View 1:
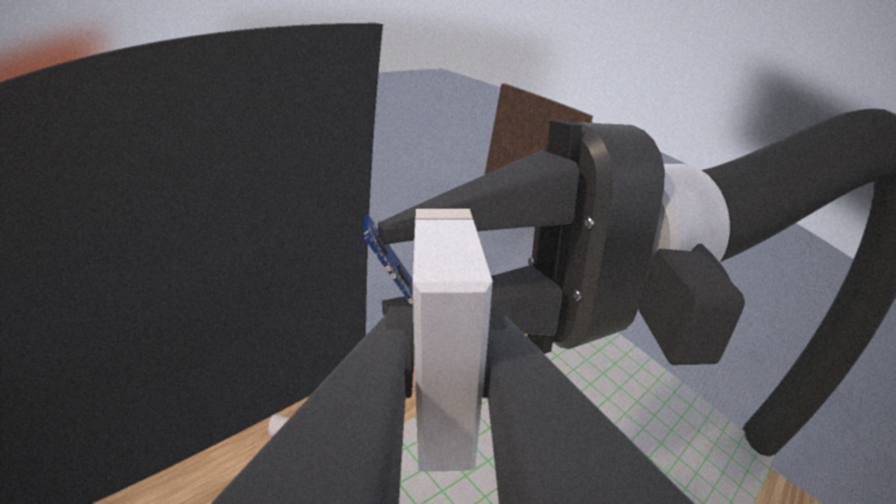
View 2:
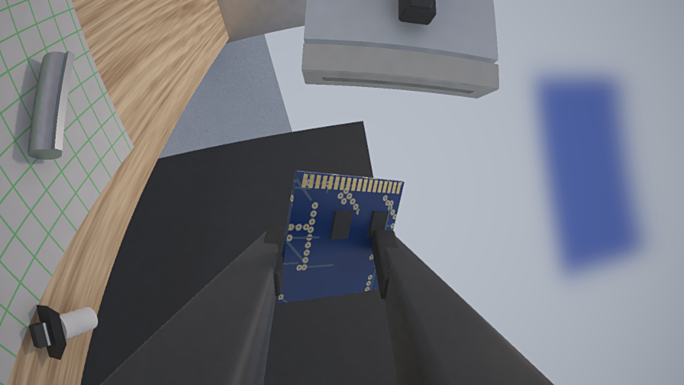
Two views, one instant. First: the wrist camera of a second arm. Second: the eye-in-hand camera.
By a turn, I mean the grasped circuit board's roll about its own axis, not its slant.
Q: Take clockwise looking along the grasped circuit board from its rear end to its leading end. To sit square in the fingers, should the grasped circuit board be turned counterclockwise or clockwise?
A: Counterclockwise

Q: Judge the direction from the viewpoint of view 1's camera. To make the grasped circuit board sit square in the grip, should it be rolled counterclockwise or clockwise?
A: Clockwise
